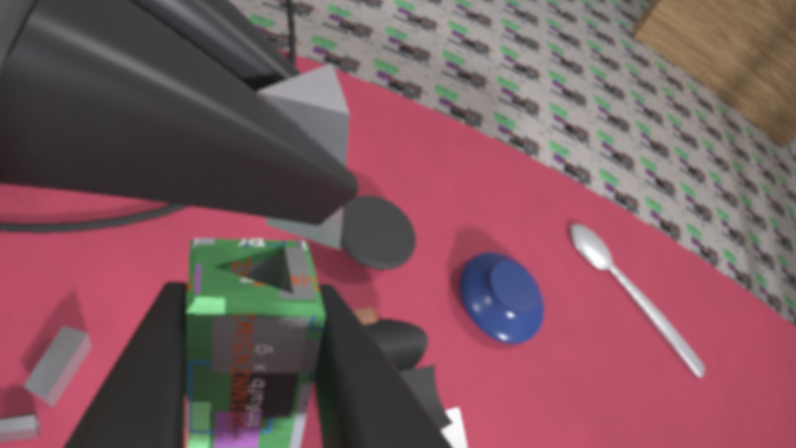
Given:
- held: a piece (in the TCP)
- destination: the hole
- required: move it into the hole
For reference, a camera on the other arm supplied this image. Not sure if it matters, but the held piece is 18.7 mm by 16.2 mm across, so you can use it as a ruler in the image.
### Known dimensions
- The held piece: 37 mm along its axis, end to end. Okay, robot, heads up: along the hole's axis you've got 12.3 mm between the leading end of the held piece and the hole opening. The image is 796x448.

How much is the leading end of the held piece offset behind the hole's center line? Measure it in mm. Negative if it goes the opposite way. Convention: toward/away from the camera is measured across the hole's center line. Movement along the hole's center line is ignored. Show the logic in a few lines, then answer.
Leading end at (311, 221), hole at (263, 267)
Gap along the axis ≈ 12.3 mm
Pushed straight in, it lands at (305, 264)
Its miss has a component of 7.8 px away from the viewer
Scale that way ≈ 2.25 px/mm
Offset = 7.8 / 2.25 = 3.5 mm
Answer: 3.5
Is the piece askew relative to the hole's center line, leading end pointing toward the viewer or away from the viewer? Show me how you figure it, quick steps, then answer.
If it were straight, the piece would be seen about 61° from end-on
It's seen about 45° from end-on
Its rear end leans 61 - 45 = 16° toward the viewer, so its leading end points away from the viewer
Answer: away
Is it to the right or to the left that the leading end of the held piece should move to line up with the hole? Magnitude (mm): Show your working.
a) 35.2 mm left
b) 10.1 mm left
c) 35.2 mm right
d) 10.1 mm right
Leading end at (311, 221), hole at (263, 267)
Gap along the axis ≈ 12.3 mm
Pushed straight in, it lands at (305, 264)
Its miss has a component of 41.1 px to the right
Scale that way ≈ 4.06 px/mm
Offset = 41.1 / 4.06 = 10.1 mm
Answer: b
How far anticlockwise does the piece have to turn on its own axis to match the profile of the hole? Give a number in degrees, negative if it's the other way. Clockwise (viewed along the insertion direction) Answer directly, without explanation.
0
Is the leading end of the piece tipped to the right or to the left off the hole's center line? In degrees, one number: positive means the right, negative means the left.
5
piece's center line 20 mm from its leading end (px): (312, 156)
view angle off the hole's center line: 56 deg
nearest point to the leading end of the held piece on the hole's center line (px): (267, 224)
